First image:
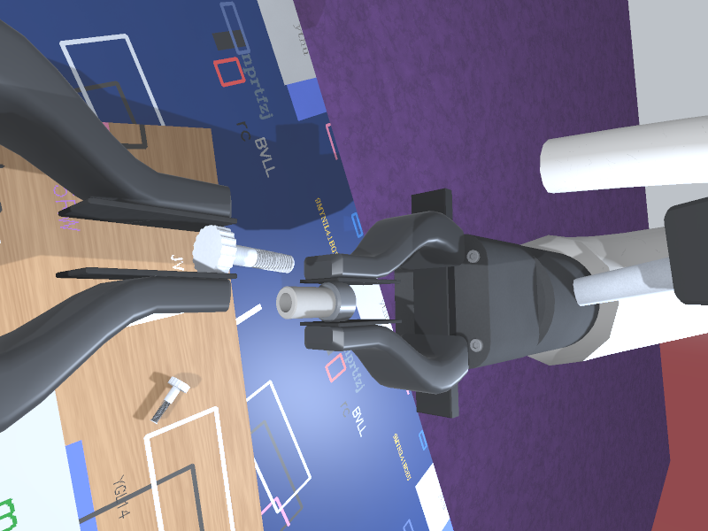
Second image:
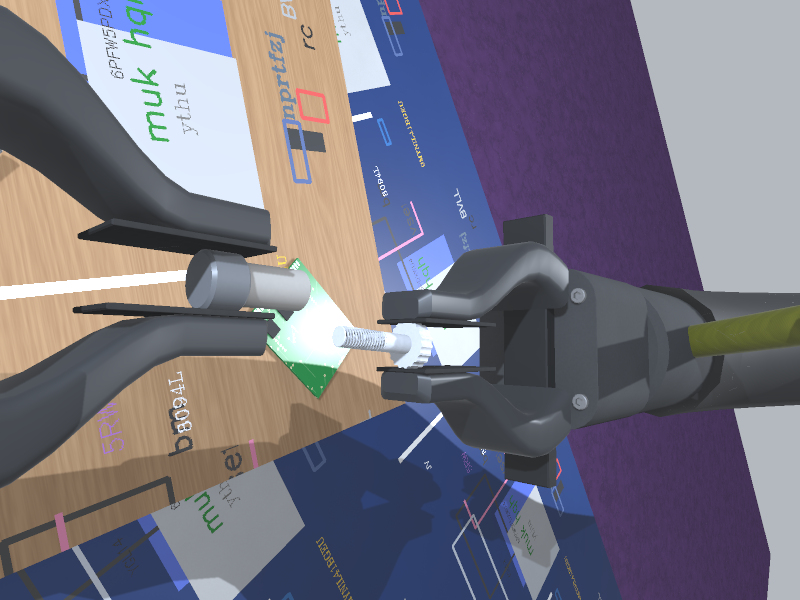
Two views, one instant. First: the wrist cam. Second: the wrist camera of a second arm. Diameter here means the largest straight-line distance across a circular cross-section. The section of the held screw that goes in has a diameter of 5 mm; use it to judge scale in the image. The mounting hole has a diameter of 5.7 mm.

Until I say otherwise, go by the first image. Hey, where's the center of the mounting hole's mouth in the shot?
[285, 302]

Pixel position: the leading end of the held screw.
[288, 264]

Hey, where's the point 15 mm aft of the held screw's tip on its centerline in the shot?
[242, 256]

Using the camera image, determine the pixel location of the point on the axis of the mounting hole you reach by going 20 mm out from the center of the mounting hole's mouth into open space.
[223, 303]

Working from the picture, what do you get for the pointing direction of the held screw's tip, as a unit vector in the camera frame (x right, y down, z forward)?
[0.64, 0.13, 0.76]

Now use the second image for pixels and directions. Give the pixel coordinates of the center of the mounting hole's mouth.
[299, 290]

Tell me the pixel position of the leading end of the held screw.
[338, 336]

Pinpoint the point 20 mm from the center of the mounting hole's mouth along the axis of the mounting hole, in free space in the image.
[363, 297]

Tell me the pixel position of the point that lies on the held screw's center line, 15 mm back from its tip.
[387, 342]

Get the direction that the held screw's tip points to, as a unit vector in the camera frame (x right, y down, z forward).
[-0.71, -0.15, -0.69]

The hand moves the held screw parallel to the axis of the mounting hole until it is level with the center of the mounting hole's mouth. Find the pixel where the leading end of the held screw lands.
[319, 335]

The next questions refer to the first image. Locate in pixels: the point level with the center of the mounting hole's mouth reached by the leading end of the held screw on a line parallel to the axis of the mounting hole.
[303, 265]

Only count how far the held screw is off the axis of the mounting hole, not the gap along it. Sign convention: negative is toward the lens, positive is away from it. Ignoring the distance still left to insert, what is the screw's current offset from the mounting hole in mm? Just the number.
-7.2

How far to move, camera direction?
7.2 mm away from the camera.

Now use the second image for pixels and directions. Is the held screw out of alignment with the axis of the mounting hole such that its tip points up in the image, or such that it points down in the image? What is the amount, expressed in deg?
4° up

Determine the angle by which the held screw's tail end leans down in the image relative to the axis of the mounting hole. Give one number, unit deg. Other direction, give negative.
4
